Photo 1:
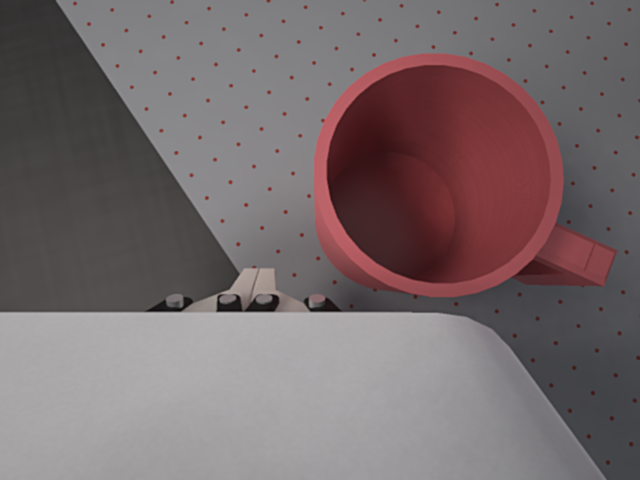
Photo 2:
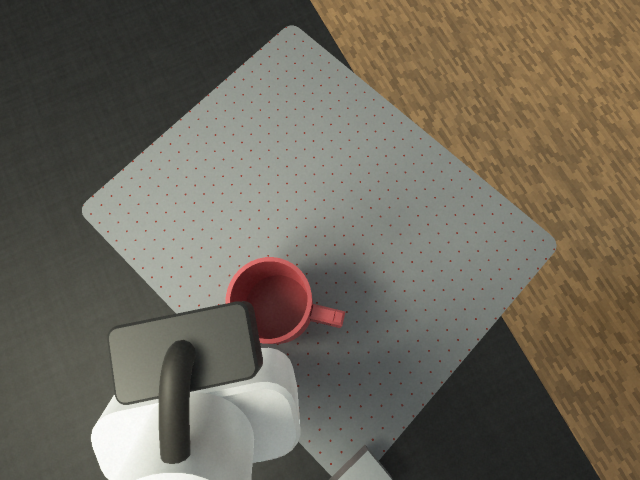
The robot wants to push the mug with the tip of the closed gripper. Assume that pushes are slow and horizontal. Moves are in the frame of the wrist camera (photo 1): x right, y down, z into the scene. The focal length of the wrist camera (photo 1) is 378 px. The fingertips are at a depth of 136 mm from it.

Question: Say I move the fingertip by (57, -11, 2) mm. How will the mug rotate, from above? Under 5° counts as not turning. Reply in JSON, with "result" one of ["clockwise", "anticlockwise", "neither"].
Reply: {"result": "anticlockwise"}
